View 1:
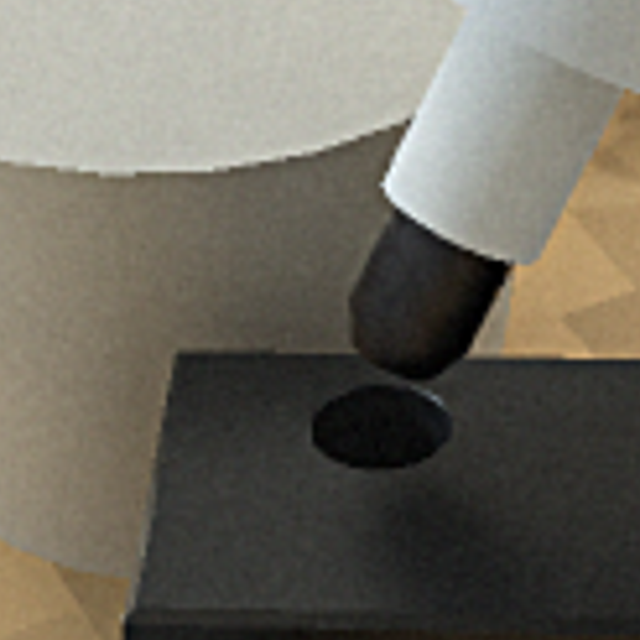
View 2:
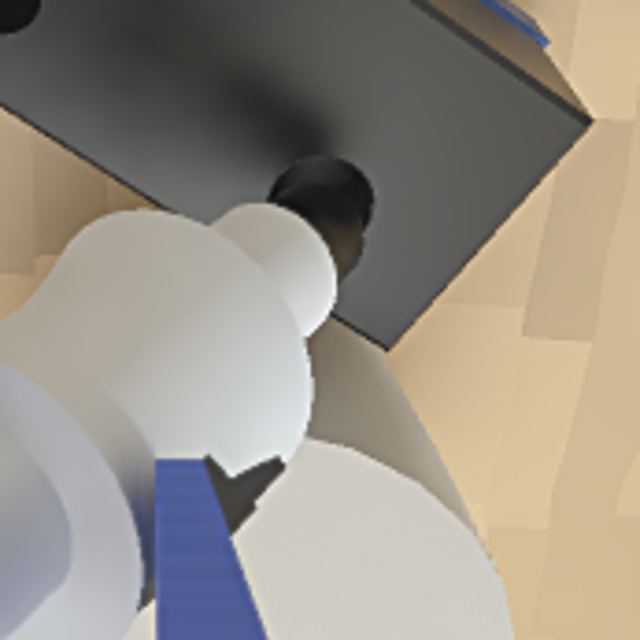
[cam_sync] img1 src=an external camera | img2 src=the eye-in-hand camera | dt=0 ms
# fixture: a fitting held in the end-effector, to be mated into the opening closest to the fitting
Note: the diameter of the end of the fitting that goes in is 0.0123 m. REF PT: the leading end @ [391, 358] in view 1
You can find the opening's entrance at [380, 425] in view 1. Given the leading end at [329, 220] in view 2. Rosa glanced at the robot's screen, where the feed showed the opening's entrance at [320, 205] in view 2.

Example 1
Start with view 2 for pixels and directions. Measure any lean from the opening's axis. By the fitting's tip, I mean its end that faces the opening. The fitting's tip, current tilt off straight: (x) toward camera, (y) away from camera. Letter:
y
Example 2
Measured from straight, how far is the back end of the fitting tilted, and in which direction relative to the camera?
10°, toward the camera
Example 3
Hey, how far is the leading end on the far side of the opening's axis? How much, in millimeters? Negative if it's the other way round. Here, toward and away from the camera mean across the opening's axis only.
-2.5
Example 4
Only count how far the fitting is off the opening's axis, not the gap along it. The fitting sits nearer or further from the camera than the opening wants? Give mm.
Nearer, 2.5 mm.
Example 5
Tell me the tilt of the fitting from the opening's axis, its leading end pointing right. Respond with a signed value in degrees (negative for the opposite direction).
30
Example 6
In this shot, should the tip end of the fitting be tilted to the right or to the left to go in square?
It should be tilted to the left.
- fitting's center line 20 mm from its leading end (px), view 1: [485, 171]
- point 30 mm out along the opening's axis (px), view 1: [369, 160]
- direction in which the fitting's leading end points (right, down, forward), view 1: [-0.43, 0.87, 0.23]
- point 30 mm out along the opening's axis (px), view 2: [349, 327]
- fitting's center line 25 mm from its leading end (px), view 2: [226, 307]
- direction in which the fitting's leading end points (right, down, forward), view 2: [0.53, -0.35, 0.78]
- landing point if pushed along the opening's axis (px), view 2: [321, 186]
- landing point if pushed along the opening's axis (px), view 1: [394, 439]
